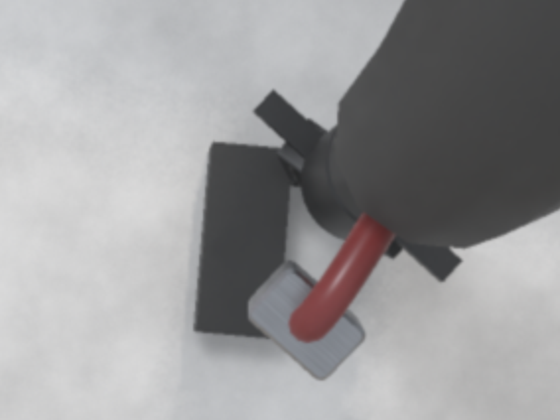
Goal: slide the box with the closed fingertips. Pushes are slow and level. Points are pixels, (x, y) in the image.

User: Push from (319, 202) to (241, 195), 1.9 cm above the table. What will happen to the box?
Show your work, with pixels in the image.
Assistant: In the image, it goes mostly left.
The center of mass is at (242, 241).
The push's line passes above the center of mass.
Pushing left, above the center of mass, turns it counterclockwise.
Answer: It slides, and turns counterclockwise by about 40° (seen from above).
